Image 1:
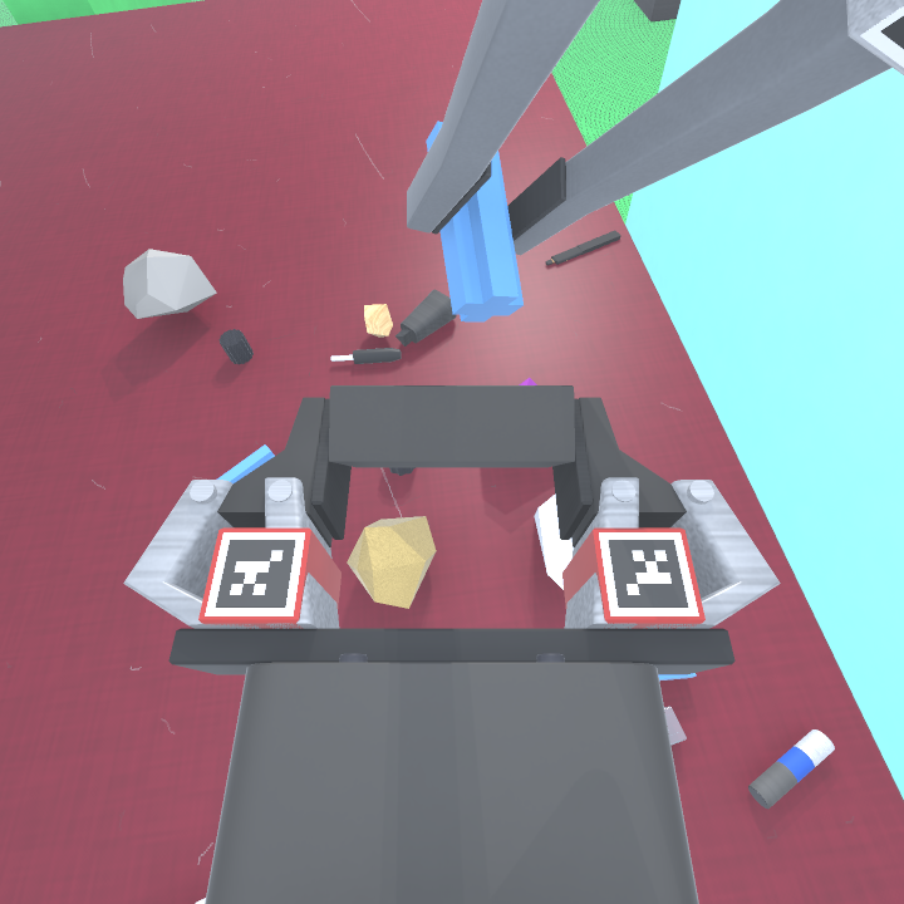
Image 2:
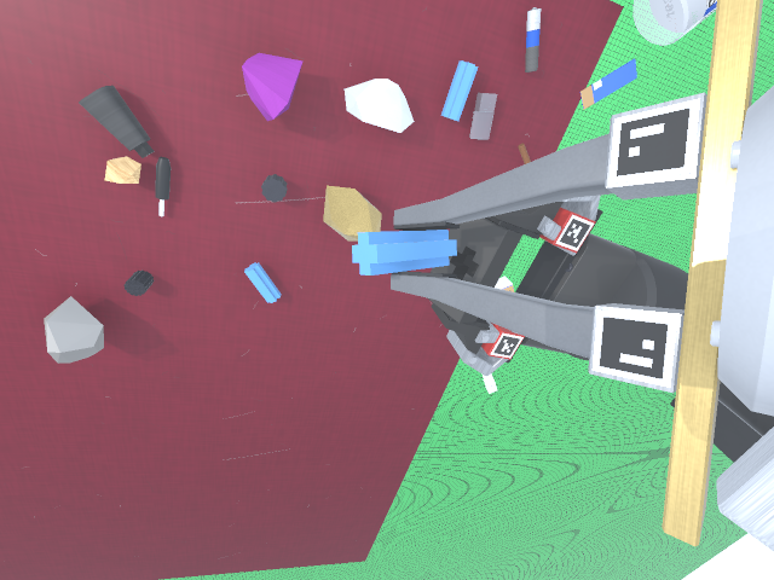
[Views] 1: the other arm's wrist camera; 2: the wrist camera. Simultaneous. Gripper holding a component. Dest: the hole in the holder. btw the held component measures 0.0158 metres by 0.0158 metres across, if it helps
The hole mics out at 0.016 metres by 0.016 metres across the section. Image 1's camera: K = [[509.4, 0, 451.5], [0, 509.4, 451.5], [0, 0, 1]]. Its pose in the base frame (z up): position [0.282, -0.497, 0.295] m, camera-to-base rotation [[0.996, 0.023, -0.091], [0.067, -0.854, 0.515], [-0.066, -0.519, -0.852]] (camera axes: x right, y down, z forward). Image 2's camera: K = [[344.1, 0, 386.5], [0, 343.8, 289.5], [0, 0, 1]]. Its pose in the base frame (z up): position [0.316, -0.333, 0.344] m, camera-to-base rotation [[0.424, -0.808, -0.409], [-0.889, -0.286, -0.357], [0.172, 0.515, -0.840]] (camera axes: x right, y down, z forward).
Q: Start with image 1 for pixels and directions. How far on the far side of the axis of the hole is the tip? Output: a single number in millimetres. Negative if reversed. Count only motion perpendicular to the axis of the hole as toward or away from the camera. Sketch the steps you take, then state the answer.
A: Image 1: tip at (488, 309), hole at (460, 395)
Image 2: tip at (442, 247), hole at (463, 263)
Let g be the gap along the axis, d the offset away from image 1's camera, and s the offset to the right in image 1
s ≈ 6.6 mm
In image 1 it looks 20.3 mm out along the axis: 0.98 g - 0.18 d + 0.01 s = 20.3
In image 2 it looks 9.9 mm out along the axis: 0.56 g + 0.74 d - 0.37 s = 9.9
Solving: g = 20.8 mm, d = 0.9 mm
Final answer: 0.9

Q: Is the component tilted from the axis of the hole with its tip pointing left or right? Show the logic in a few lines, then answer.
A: Tip at (488, 309)
20 mm back along its center line: (475, 229)
If it were straight, that would be at (488, 228)
The difference has a component of 12.4 px left
At about 4.17 px/mm, that's 12.4 / 4.17 = 3.0 mm
Its tail end leans asin(3.0 / 20) = 9° that way, so its tip points right
Final answer: right

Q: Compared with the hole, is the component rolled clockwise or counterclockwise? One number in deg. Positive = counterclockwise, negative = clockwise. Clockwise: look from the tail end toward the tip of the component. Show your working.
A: Across its tip, its midline runs from (459, 309) to (516, 310)
Matched to the hole, that would run from (455, 314) to (521, 305)
So it's rolled about 26° counterclockwise
Final answer: 26

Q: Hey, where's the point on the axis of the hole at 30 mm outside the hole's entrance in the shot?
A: (460, 270)

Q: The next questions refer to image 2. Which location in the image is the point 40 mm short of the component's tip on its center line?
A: (371, 253)

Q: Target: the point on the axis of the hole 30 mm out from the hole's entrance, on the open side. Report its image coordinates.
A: (424, 260)

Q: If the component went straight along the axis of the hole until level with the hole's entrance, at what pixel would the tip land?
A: (468, 251)

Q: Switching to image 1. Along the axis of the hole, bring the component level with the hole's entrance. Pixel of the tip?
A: (488, 396)
